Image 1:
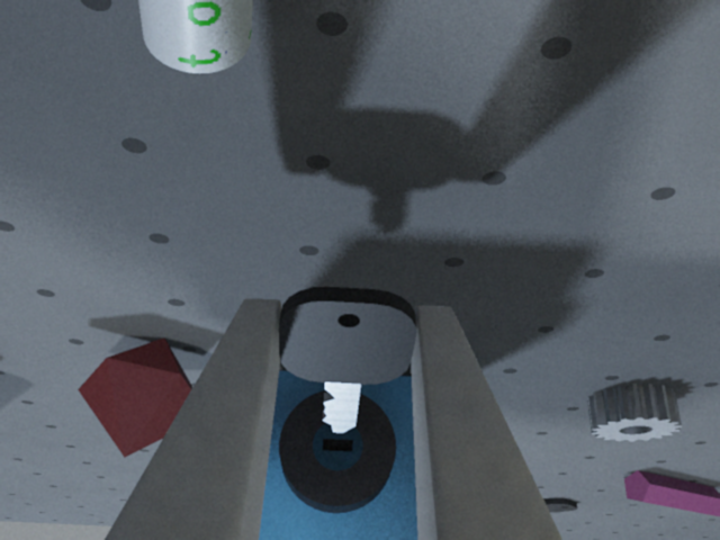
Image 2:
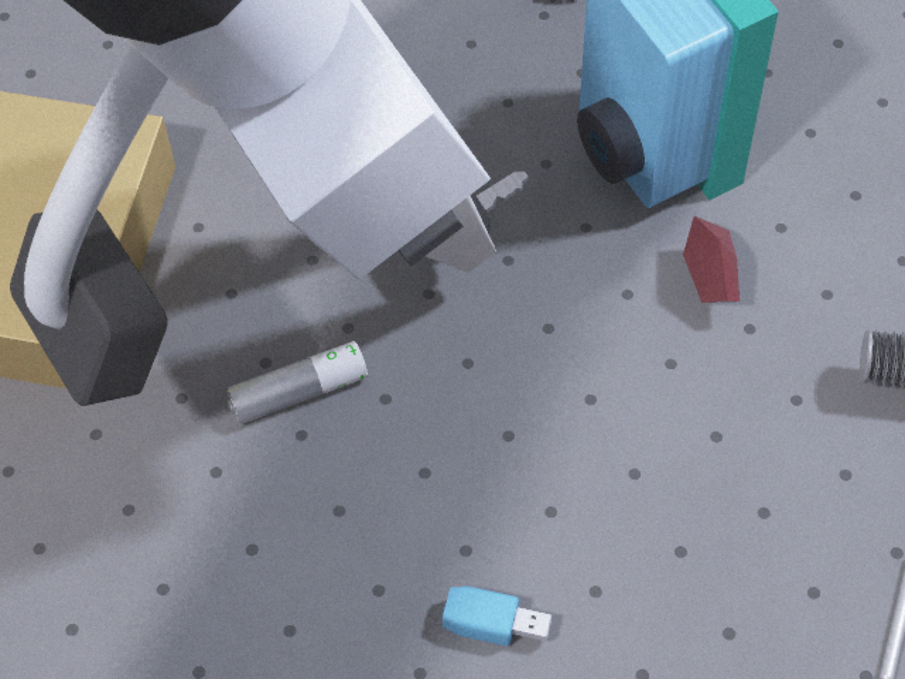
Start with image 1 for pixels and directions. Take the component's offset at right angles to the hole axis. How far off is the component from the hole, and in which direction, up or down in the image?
4.1 mm down
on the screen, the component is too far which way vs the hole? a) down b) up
a
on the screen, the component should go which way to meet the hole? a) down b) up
b
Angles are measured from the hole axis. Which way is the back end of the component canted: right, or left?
It's canted right.
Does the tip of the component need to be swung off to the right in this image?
Yes.
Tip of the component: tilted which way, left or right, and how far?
2° to the left
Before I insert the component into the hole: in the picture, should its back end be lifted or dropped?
Dropped
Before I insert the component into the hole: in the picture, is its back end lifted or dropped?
Lifted
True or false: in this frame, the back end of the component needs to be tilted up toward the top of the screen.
False
